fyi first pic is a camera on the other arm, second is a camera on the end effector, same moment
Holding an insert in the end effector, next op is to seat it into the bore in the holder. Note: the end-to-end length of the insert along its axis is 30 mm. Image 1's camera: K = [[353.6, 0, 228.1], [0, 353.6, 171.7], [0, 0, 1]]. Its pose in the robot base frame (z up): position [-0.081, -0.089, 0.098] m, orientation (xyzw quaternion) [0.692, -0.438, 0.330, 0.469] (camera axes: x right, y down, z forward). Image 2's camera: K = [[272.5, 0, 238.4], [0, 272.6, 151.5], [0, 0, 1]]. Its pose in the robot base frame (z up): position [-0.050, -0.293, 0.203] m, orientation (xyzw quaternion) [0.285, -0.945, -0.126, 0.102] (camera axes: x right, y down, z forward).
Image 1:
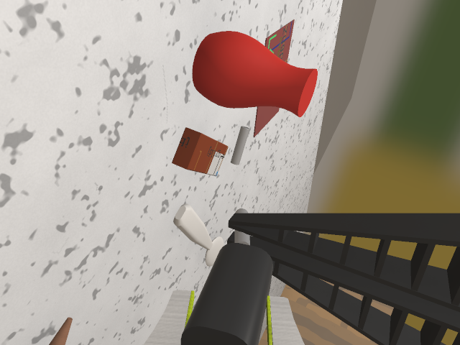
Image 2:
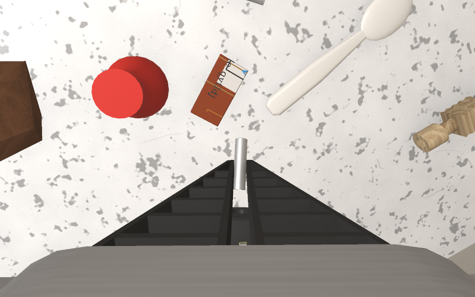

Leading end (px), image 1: (242, 247)
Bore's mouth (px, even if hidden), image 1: (240, 265)
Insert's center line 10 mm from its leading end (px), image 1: (242, 235)
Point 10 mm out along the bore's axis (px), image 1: (245, 251)
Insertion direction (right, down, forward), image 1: [-0.25, 0.41, -0.88]
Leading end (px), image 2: (239, 189)
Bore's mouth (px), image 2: (238, 211)
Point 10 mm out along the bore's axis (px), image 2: (239, 193)
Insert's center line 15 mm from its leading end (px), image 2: (240, 163)
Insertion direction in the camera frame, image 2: [-0.01, 1.00, 0.07]
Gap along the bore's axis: 12 mm
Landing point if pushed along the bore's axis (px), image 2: (238, 210)
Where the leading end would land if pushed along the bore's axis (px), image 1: (236, 264)

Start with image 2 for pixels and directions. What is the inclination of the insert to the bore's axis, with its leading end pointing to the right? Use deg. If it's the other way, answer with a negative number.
-2

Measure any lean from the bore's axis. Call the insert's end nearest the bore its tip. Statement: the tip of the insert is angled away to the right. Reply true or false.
false

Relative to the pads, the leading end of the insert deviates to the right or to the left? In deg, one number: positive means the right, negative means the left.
-3

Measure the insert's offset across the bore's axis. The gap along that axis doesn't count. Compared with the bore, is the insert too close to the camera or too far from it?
Too far

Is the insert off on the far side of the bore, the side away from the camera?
Yes

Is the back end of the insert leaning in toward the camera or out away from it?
away

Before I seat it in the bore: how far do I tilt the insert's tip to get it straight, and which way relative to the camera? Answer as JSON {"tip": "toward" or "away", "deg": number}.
{"tip": "away", "deg": 13}

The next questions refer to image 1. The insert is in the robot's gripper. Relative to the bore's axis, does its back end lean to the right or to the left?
Left
